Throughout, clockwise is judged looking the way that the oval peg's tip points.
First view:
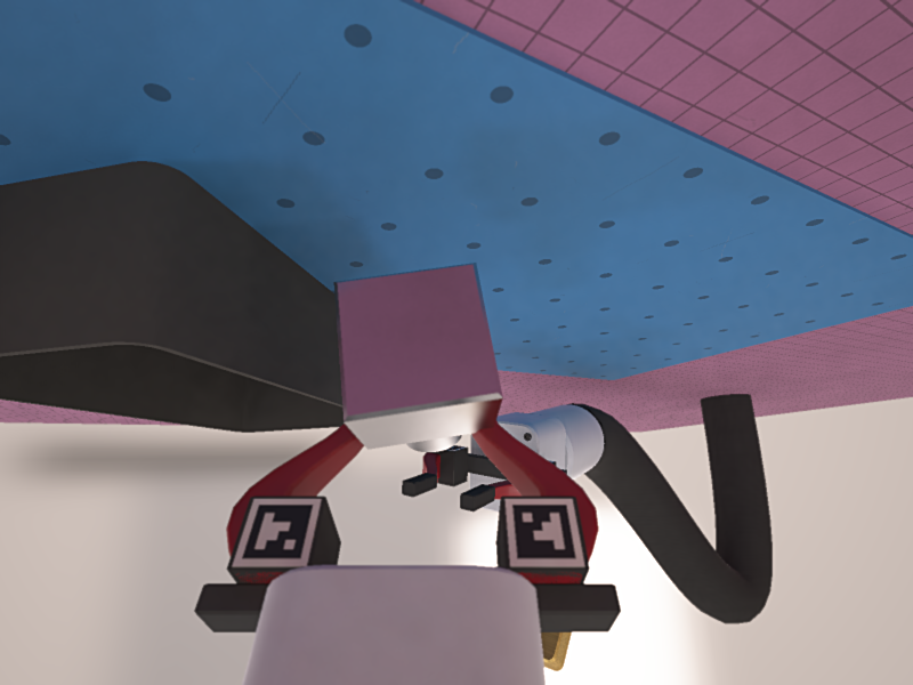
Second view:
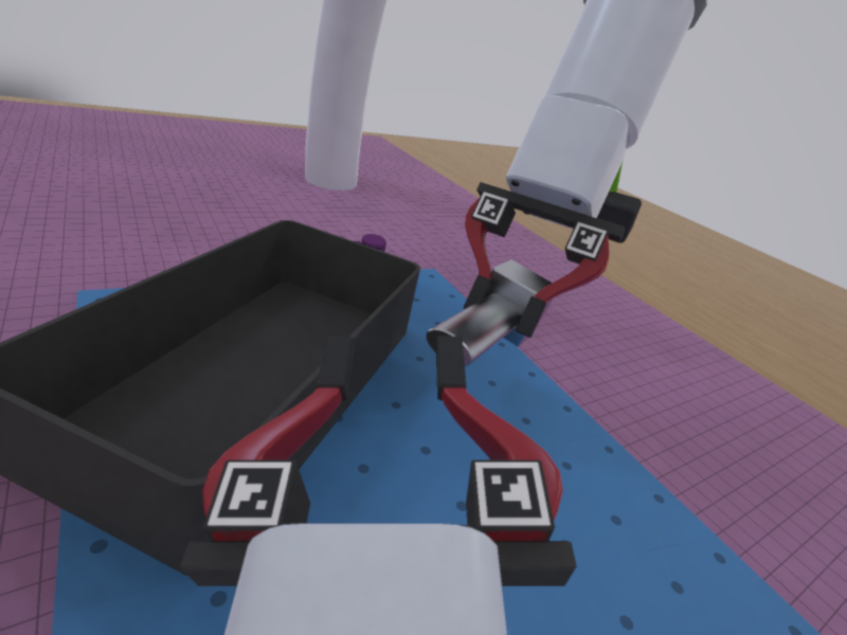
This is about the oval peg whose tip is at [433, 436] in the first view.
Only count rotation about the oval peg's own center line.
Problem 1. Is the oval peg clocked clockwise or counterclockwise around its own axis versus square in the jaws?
Counterclockwise

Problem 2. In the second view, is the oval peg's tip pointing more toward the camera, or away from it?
Toward
